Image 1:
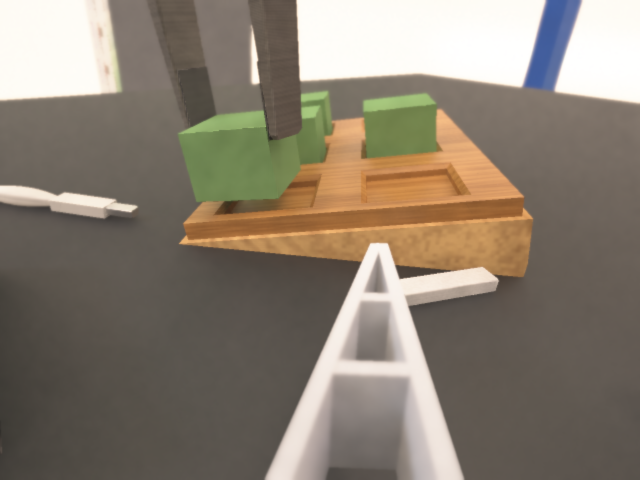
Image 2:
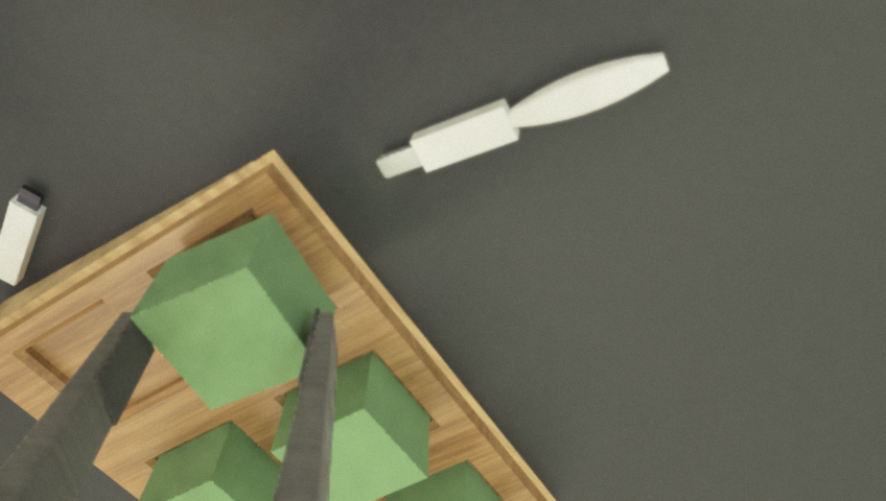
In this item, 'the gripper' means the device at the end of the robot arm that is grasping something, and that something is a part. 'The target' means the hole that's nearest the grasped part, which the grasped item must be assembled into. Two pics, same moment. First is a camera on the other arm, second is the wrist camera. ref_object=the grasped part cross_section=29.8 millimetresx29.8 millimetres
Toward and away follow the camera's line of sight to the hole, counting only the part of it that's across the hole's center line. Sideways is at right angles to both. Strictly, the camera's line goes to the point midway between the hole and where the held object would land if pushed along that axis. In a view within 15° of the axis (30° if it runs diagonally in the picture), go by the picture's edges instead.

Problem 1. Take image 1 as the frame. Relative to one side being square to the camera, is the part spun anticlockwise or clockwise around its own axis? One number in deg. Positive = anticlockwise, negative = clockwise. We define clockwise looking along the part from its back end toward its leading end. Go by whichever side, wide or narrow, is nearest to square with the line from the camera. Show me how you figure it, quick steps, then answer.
Across its leading end, its midline runs from (215, 186) to (290, 183)
Square to the camera, that would run from (211, 192) to (291, 177)
So it's rolled about 24° clockwise
Answer: -24

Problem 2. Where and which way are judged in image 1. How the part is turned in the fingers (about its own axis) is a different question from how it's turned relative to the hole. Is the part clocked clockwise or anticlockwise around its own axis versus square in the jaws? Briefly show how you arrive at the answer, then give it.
Across its leading end, its midline runs from (215, 186) to (290, 183)
Square in the fingers, that would run from (225, 180) to (281, 189)
So it's rolled about 25° anticlockwise
Answer: anticlockwise

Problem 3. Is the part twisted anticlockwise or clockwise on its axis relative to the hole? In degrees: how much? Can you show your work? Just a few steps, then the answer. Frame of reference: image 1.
Across its leading end, its midline runs from (215, 186) to (290, 183)
Matched to the hole, that would run from (213, 188) to (291, 181)
So it's rolled about 7° clockwise
Answer: clockwise, 7°
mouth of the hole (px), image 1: (272, 192)
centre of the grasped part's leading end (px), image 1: (252, 185)
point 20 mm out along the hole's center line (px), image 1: (262, 139)
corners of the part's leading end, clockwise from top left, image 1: (196, 202), (230, 173), (300, 169), (278, 198)
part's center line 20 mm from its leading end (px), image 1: (240, 130)
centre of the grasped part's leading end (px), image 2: (253, 283)
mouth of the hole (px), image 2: (243, 290)
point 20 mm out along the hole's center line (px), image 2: (221, 339)
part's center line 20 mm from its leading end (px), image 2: (231, 333)
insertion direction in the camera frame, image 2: [0.01, -0.52, 0.85]
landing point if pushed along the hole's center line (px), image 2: (257, 273)
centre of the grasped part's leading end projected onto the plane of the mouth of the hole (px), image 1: (254, 196)
